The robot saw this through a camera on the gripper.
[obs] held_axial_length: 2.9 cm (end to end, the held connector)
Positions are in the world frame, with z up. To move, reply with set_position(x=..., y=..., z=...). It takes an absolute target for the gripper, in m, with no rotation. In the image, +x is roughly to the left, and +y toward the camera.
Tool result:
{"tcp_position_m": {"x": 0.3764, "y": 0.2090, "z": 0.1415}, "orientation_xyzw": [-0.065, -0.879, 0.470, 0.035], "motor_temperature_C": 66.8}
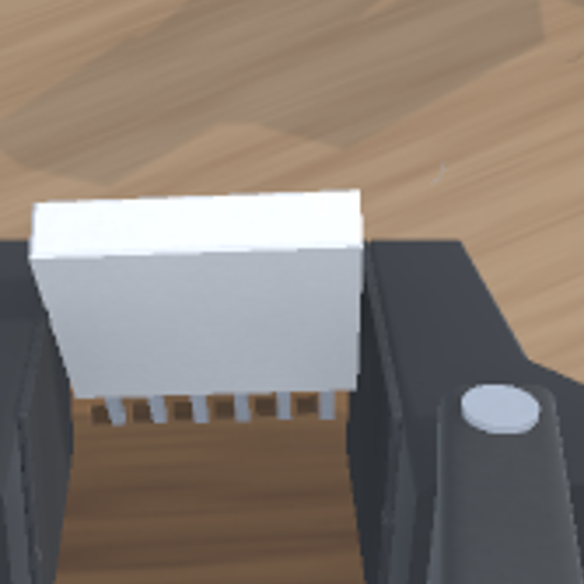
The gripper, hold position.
set_position(x=0.3764, y=0.2090, z=0.1415)
